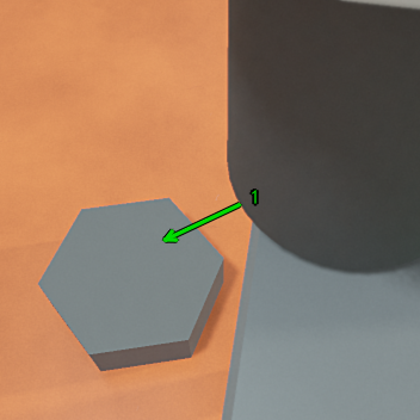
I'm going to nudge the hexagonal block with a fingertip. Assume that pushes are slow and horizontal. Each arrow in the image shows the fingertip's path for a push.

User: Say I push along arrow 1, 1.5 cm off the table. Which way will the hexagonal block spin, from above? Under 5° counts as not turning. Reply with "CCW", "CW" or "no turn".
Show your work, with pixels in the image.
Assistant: The push goes from [239, 204] to [165, 239].
In the image, it goes mostly left.
The center of mass is at [135, 282].
The push's line passes above the center of mass.
Pushing left, above the center of mass, turns it counterclockwise.
Answer: CCW
